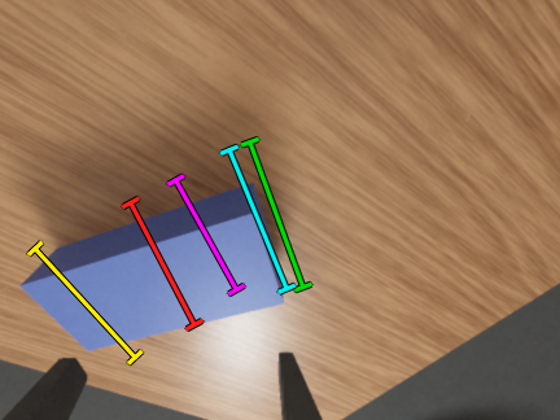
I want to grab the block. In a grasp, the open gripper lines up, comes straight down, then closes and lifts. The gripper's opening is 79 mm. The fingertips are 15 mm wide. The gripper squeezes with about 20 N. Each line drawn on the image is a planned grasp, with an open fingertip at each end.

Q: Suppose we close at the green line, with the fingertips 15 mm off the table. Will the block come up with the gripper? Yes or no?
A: No
